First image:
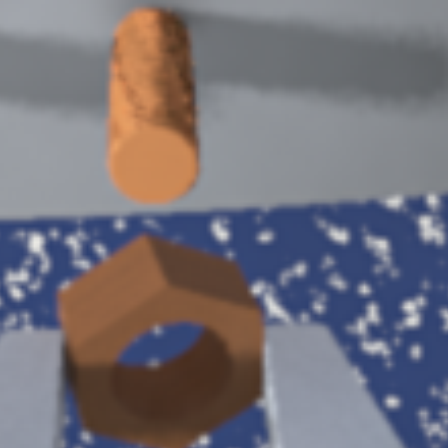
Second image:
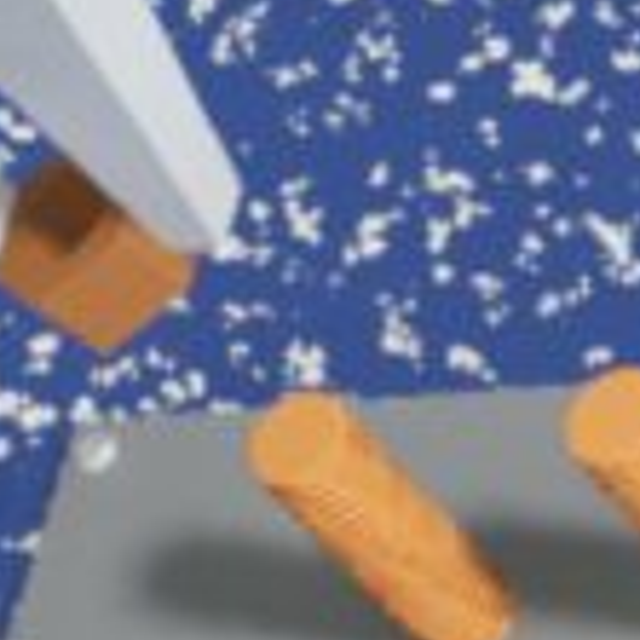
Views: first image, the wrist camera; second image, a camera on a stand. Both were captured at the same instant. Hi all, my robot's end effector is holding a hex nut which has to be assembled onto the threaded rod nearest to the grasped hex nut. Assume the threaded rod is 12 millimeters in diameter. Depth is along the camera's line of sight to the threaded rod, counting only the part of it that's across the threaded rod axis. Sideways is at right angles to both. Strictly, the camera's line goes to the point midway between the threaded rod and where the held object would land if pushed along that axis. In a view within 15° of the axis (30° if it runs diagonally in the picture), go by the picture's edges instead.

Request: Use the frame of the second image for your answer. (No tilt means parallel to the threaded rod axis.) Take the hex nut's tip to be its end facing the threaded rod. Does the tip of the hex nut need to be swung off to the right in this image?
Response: No.
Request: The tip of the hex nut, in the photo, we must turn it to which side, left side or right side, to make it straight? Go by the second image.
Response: left
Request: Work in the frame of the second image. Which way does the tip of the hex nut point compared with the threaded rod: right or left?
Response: Right
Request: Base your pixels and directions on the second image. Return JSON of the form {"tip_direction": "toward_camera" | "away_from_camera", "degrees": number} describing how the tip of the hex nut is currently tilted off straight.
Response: {"tip_direction": "toward_camera", "degrees": 10}
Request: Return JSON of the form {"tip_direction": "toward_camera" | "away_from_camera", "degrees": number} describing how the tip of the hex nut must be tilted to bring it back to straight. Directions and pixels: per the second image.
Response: {"tip_direction": "away_from_camera", "degrees": 10}
